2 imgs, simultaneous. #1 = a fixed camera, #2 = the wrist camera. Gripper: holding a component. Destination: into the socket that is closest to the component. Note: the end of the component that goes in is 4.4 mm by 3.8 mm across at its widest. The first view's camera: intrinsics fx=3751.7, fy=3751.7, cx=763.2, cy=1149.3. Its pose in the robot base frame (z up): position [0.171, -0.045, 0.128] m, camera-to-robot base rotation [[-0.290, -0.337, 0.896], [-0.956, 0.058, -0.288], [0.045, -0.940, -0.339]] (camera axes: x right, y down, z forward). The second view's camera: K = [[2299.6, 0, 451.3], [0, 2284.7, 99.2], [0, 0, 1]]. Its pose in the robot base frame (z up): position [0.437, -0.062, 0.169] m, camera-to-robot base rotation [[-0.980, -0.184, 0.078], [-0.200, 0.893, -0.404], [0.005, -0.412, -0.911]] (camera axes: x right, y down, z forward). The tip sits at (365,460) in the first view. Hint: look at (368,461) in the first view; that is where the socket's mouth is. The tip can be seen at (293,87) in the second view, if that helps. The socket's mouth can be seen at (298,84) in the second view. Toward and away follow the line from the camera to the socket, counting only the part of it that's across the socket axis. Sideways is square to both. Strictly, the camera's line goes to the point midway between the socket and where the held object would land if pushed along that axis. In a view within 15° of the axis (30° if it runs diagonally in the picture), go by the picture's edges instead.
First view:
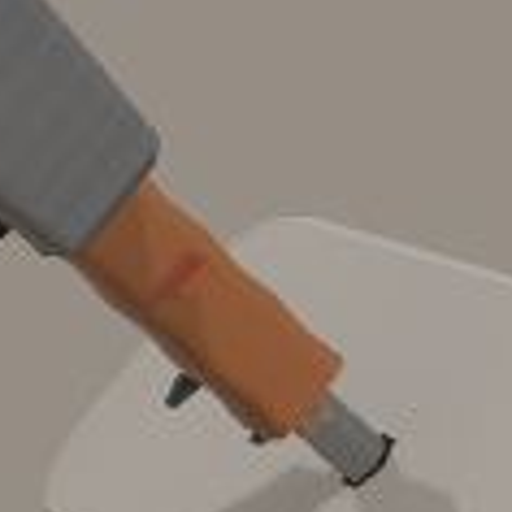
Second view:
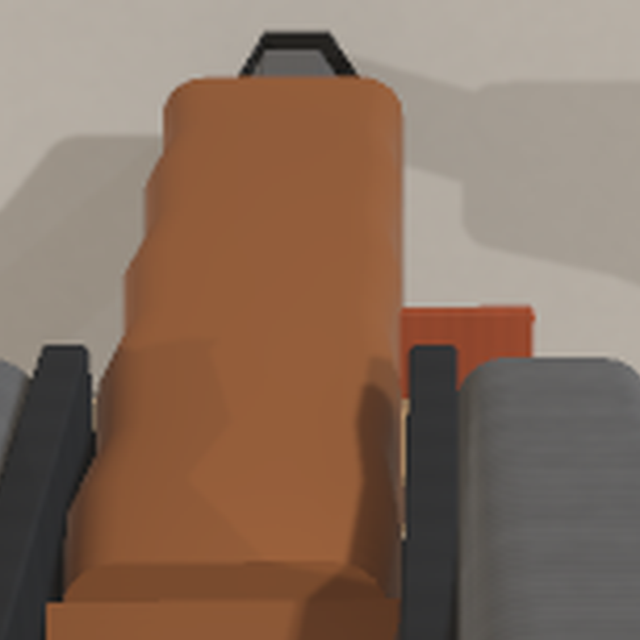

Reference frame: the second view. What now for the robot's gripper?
It's lined up and straight, so push it straight in.
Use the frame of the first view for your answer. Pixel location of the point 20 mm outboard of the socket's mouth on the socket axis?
(179,286)
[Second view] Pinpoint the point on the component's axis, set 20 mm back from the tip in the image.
(268,317)
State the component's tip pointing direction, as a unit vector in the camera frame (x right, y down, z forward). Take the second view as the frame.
[-0.02, -0.41, 0.91]
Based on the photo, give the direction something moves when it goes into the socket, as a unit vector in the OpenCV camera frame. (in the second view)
[-0.01, -0.41, 0.91]
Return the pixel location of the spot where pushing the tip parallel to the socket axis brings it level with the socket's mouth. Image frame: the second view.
(294,86)
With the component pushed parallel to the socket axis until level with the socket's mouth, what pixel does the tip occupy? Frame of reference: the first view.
(366,461)
